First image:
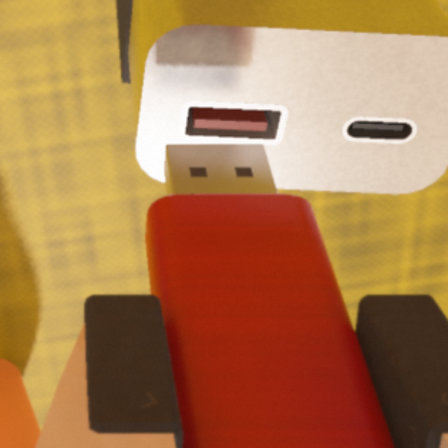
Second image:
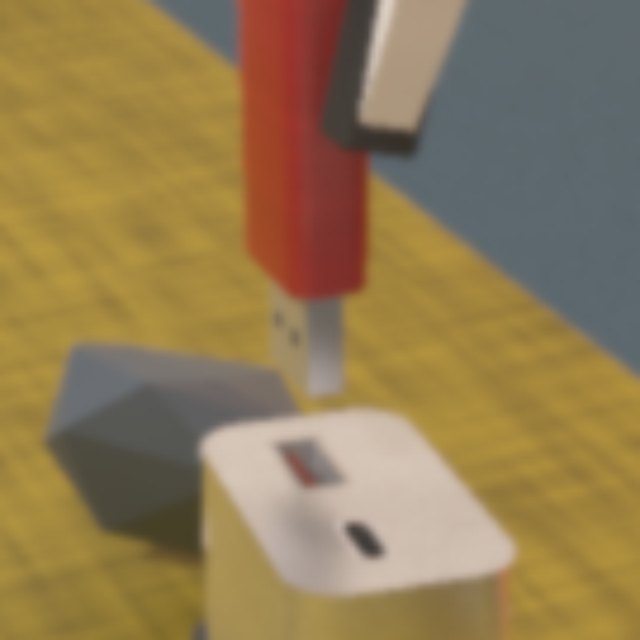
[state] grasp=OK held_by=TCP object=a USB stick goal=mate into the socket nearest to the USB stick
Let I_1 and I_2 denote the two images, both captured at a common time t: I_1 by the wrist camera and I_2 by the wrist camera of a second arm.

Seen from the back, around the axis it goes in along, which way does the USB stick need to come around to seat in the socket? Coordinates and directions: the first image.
Clockwise
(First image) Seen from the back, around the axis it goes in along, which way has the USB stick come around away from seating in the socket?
Counterclockwise
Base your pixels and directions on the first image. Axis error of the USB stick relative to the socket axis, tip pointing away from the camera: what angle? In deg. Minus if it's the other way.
-1.1
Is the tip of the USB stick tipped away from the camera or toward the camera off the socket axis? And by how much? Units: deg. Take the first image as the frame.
toward, 1.1 degrees
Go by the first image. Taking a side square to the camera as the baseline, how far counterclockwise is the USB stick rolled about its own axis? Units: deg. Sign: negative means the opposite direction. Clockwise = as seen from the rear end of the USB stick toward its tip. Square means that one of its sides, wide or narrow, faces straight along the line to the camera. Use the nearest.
-14.5
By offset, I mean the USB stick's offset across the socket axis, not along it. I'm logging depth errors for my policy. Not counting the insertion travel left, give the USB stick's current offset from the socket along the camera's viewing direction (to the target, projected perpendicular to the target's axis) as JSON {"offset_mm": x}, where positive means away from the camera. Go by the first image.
{"offset_mm": -2.1}
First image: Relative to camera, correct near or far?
Far
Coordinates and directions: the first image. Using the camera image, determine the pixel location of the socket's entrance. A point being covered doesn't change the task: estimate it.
[232, 123]
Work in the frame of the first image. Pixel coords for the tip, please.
[212, 157]
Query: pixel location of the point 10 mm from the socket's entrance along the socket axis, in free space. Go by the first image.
[244, 169]
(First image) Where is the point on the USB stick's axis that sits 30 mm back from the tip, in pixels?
[255, 351]
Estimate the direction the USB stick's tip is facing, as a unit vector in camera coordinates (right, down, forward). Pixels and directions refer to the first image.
[0.00, -0.55, 0.84]
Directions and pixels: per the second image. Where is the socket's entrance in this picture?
[309, 463]
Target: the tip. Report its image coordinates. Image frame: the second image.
[306, 374]
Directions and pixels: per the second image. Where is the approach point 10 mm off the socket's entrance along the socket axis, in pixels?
[309, 379]
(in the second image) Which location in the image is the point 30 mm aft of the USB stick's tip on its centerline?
[303, 105]
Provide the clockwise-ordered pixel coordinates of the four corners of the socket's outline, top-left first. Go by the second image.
[273, 443], [313, 438], [346, 483], [304, 489]
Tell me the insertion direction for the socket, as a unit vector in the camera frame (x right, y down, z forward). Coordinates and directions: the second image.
[0.02, 0.86, 0.51]
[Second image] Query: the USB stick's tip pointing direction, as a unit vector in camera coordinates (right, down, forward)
[0.03, 0.85, 0.53]
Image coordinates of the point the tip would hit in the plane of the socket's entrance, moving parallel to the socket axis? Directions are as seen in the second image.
[306, 448]
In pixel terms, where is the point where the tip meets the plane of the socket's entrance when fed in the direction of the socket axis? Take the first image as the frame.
[204, 116]
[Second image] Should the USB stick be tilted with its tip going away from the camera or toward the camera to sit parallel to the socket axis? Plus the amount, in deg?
toward, 0.9 degrees
